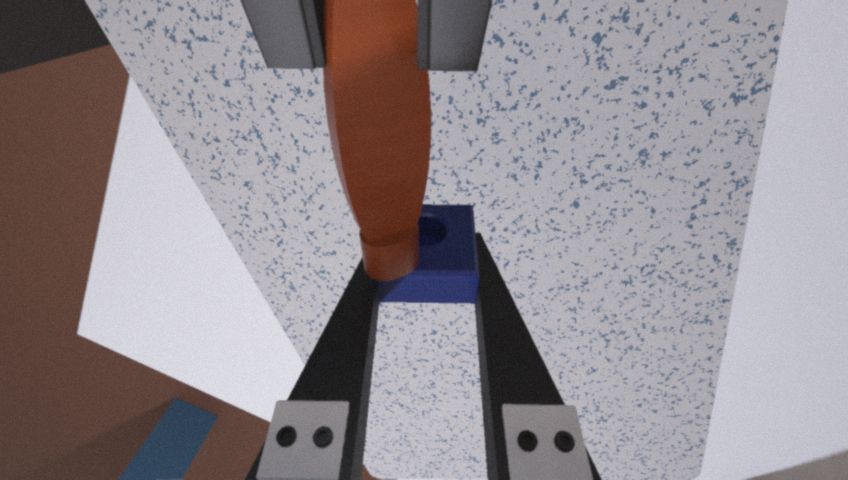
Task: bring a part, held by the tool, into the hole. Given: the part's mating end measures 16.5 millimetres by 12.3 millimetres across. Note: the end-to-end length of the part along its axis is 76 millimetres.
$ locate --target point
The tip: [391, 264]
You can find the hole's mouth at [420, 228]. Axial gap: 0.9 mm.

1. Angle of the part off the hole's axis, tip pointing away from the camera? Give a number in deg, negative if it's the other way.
-6.9

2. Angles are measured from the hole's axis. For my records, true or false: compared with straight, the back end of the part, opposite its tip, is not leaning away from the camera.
False

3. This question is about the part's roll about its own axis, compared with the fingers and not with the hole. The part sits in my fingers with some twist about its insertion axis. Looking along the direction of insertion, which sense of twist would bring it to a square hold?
Clockwise

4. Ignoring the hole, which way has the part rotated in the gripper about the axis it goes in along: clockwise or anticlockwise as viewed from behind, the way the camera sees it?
anticlockwise

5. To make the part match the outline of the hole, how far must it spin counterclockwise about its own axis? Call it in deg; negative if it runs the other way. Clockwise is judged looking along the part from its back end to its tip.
-27.6

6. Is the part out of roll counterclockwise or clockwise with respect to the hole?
counterclockwise

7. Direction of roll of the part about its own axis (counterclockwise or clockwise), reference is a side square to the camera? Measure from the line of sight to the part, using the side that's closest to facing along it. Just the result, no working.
counterclockwise

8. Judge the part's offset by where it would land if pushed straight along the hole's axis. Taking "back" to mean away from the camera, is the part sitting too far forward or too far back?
too far forward

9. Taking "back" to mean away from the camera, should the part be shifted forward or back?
back
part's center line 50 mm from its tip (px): [378, 101]
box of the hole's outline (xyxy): [394, 214, 445, 243]
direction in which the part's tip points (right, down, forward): [0.01, 0.74, 0.67]
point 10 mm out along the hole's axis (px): [419, 206]
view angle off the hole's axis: 42.6 degrees
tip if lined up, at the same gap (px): [420, 226]
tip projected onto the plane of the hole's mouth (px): [391, 266]
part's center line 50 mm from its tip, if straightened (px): [378, 115]
